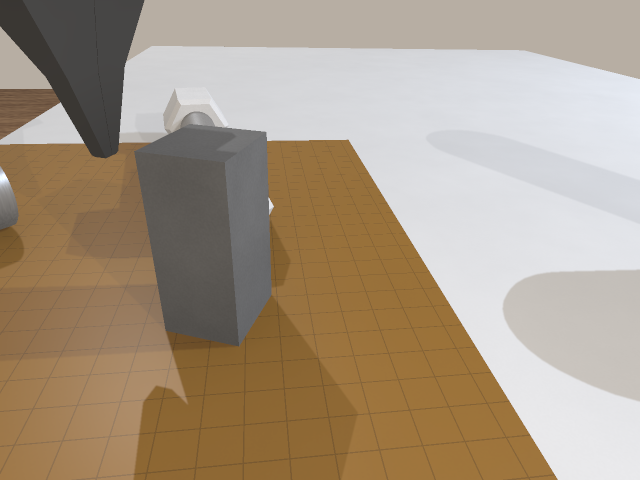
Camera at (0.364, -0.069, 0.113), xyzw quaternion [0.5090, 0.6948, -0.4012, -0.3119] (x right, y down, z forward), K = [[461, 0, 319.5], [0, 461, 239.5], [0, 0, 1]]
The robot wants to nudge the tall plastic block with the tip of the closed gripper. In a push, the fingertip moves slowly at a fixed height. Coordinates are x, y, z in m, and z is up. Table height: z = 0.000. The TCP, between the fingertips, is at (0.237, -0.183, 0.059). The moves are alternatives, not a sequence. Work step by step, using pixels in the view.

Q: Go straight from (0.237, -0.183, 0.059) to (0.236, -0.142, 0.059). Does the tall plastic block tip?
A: Center of mass: (214, 234)
Path: (105, 155) to (213, 168)
The push is 0.059 m up, and the edge of the base is 0.015 m past the center of mass.
Tipping takes table friction over about 0.3, and most tables have more.
Answer: Yes.

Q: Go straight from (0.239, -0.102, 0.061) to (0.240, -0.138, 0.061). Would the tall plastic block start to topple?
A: Center of mass: (214, 234)
Path: (328, 180) to (218, 167)
The push is 0.061 m up, and the edge of the base is 0.015 m past the center of mass.
Tipping takes table friction over about 0.2, and most tables have more.
Answer: Yes
